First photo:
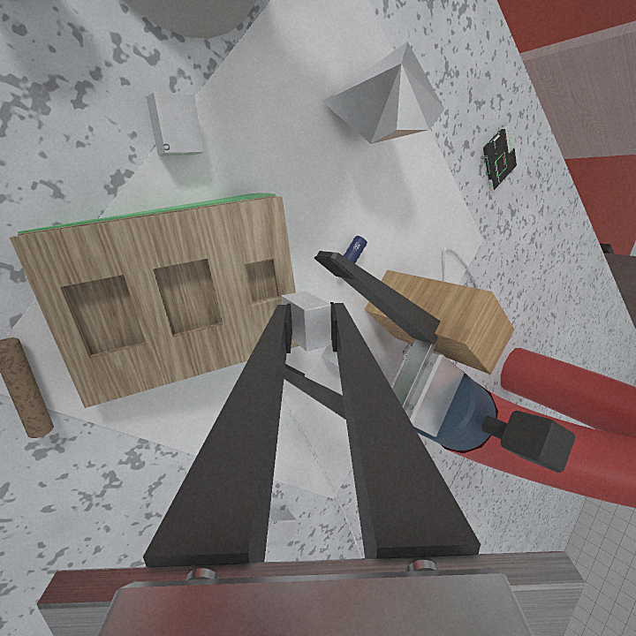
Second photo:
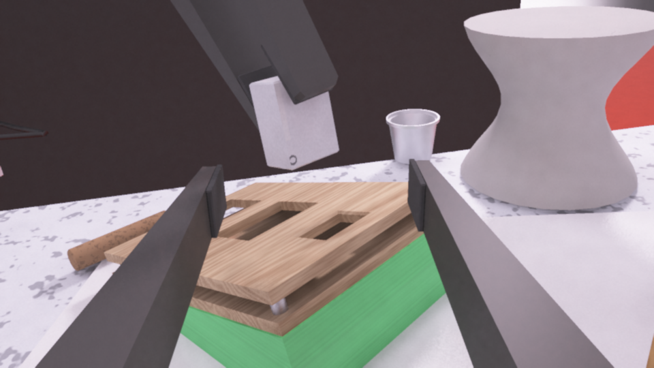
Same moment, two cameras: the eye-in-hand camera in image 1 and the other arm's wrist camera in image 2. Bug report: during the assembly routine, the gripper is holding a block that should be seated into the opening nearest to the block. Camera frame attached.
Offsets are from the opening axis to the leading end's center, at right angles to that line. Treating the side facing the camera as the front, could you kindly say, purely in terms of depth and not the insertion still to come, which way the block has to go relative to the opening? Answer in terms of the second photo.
Toward the back
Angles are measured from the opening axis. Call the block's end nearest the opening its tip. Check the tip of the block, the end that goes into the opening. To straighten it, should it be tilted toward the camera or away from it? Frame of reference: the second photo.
Toward the camera
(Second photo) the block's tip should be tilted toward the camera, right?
yes
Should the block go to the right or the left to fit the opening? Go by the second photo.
It should go to the right.
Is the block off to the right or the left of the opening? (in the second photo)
It's off to the left.
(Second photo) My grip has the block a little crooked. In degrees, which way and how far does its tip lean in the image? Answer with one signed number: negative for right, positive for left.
4°
